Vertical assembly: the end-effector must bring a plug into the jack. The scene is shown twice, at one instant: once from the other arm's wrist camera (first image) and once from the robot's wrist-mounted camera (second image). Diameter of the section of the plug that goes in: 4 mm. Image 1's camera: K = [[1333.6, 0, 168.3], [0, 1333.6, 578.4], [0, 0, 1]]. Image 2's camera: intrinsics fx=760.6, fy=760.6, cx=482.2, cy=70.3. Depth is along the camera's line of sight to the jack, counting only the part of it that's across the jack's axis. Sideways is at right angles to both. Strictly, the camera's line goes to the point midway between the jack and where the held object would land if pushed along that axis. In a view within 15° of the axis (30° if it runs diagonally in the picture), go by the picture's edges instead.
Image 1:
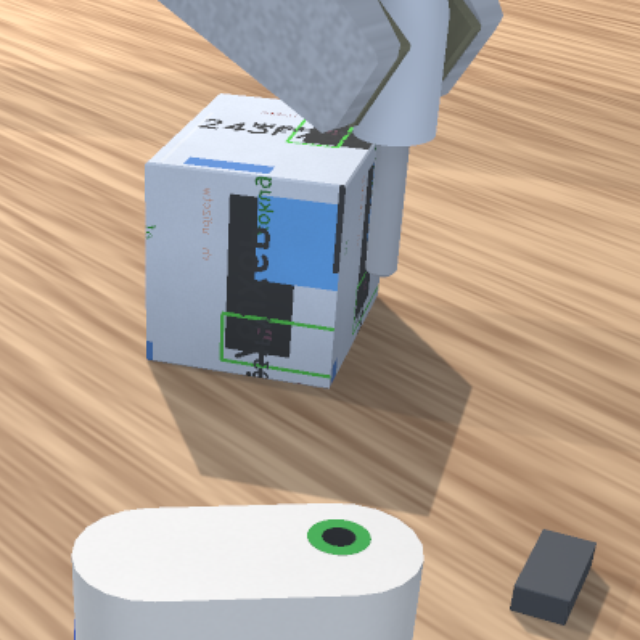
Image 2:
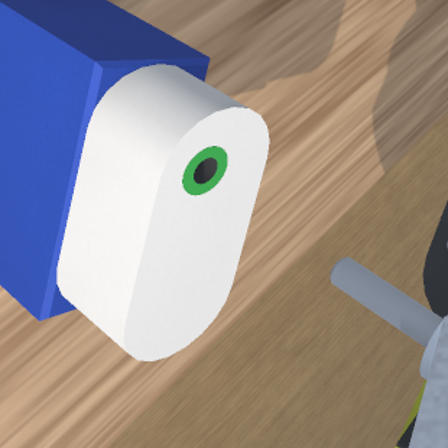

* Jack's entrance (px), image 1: (338, 537)
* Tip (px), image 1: (380, 273)
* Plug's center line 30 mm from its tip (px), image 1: (404, 28)
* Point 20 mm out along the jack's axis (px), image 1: (350, 410)
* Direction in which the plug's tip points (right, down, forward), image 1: [0.00, 0.80, 0.60]
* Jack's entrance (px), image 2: (205, 170)
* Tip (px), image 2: (337, 268)
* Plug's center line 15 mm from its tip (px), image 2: (426, 327)
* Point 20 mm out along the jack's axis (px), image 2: (291, 227)
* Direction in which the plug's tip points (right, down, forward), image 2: [-0.82, -0.38, 0.43]
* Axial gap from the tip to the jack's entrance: 35.5 mm
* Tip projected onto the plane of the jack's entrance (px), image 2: (169, 156)
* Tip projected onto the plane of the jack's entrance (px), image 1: (357, 505)
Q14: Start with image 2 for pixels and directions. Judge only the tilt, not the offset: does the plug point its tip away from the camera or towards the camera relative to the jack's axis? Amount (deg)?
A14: Towards, 1°
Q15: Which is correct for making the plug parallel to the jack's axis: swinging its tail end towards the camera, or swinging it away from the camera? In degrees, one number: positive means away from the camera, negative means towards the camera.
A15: -1
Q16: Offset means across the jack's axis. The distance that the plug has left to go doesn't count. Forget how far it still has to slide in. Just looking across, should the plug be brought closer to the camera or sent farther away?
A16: farther away
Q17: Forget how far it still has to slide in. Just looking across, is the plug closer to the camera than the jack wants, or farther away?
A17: closer
